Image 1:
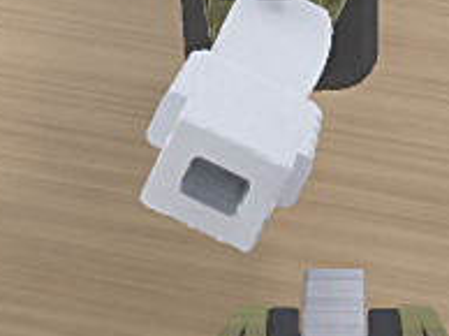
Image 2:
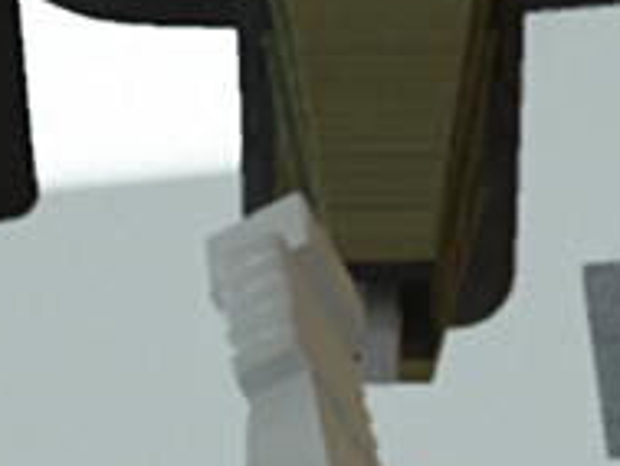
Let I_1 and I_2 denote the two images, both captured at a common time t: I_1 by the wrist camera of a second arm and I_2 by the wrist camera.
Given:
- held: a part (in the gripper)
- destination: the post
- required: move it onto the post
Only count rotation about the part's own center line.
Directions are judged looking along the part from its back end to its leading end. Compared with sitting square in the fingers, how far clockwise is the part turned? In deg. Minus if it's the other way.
-27
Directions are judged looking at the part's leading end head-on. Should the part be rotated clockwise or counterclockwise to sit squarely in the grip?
counterclockwise
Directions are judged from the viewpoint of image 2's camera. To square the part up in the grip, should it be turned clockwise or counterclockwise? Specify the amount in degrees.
clockwise, 27°
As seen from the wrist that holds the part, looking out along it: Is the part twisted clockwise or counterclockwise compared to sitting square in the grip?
counterclockwise
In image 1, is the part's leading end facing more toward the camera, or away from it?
toward
